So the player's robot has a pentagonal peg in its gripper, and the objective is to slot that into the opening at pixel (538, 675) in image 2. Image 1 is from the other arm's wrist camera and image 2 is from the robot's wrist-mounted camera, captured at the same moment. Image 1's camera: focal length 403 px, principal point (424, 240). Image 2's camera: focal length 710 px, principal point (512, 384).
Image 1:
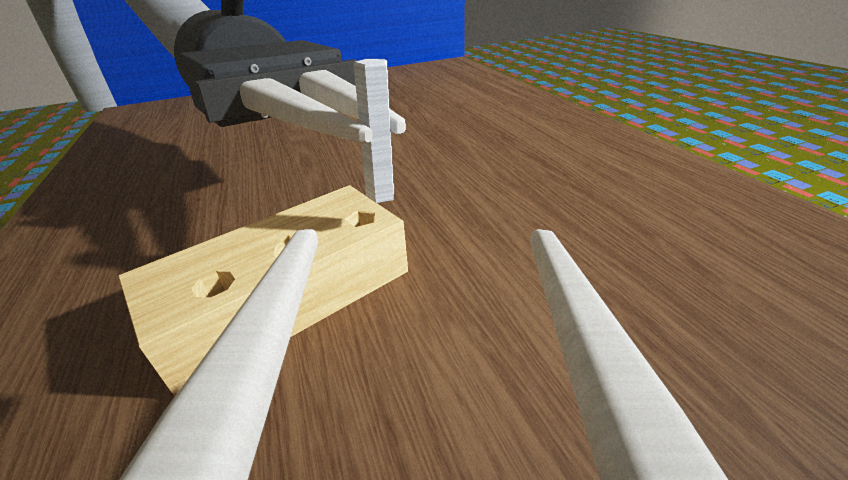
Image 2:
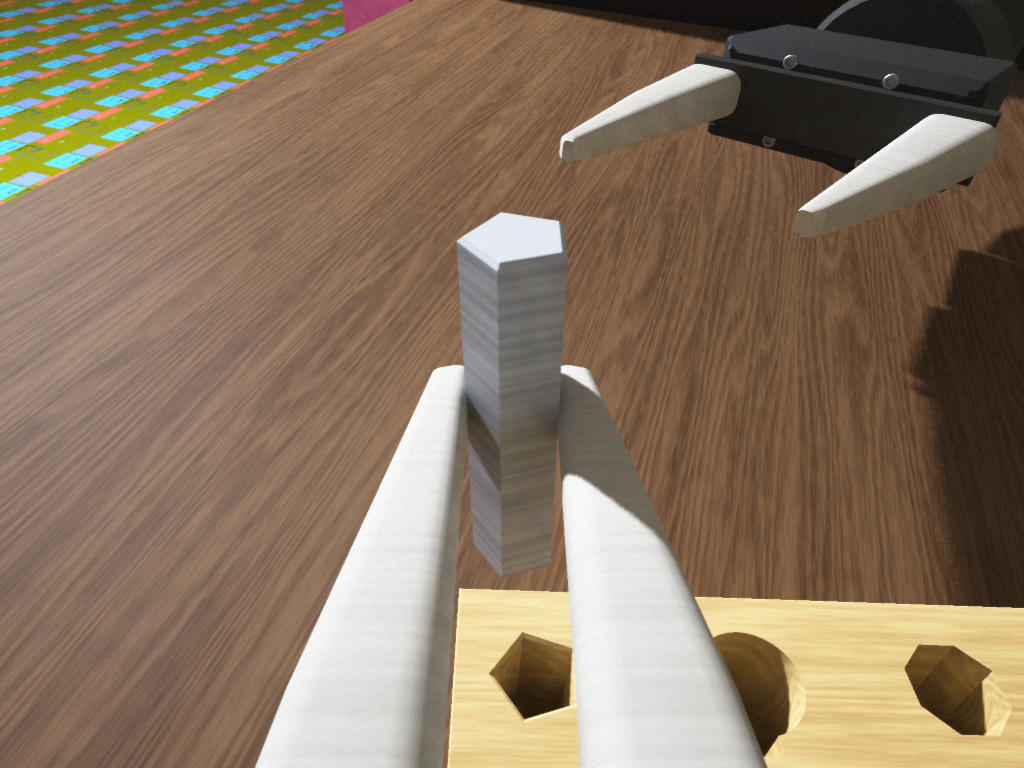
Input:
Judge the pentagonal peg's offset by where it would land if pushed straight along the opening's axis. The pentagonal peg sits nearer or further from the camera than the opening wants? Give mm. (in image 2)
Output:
Further, 14.9 mm.
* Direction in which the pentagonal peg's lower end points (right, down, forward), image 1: [0.01, 0.83, 0.56]
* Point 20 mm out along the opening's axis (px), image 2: (547, 616)

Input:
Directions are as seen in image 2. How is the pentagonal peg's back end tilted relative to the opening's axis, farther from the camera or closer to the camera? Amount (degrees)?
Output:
Closer, 0.5°

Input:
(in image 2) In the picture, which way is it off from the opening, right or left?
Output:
left

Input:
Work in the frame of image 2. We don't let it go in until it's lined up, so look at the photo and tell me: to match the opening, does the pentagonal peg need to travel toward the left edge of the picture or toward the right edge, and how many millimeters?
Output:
Toward the right edge, 7.4 mm
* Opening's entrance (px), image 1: (361, 218)

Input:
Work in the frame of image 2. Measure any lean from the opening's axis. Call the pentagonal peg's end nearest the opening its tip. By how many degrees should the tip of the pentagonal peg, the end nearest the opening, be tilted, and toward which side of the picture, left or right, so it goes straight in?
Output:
3.3° to the left

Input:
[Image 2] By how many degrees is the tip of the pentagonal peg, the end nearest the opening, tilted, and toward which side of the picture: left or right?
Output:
3.3° to the right
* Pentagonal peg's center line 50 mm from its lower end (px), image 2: (516, 331)
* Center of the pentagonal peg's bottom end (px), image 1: (381, 197)
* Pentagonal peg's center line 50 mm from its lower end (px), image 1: (374, 97)
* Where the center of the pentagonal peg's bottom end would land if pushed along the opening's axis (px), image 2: (509, 600)
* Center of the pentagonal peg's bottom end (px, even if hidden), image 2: (515, 546)
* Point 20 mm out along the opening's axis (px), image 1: (355, 186)
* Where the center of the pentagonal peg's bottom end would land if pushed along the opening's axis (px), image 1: (385, 225)

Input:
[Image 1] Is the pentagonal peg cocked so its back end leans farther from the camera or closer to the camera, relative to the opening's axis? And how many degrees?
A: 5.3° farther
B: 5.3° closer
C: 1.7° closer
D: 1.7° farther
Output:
D

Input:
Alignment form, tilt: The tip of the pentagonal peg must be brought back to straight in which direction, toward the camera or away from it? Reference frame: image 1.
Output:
The tip must be brought back 1.7° away from the camera.
